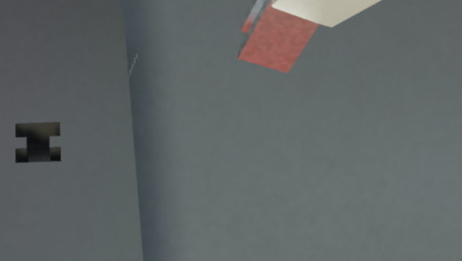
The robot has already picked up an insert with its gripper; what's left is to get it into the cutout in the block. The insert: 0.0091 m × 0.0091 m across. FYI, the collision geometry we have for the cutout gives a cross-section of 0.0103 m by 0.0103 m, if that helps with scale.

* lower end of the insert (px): [262, 48]
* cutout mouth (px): [37, 142]
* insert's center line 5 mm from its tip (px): [273, 30]
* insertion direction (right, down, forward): [-0.02, 0.53, 0.84]
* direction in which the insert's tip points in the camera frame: [-0.23, 0.59, 0.78]
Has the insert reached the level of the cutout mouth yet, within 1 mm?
no
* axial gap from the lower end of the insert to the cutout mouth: 51.7 mm
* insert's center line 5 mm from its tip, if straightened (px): [267, 31]
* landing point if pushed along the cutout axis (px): [224, 181]
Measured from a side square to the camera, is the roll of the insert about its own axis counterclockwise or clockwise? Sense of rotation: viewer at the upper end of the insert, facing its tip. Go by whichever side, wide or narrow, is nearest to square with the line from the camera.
counterclockwise
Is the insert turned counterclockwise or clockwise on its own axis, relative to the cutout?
clockwise
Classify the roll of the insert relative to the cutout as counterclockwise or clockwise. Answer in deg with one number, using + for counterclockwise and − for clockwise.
-13
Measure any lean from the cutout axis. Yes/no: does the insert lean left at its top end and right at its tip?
no
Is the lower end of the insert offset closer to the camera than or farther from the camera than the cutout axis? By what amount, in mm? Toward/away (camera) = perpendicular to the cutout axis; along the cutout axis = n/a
5.6 mm closer
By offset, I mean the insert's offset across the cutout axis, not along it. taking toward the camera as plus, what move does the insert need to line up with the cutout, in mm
-5.6 mm
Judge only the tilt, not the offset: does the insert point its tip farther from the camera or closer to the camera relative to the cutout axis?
closer
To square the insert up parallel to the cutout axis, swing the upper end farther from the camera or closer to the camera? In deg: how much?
6° closer
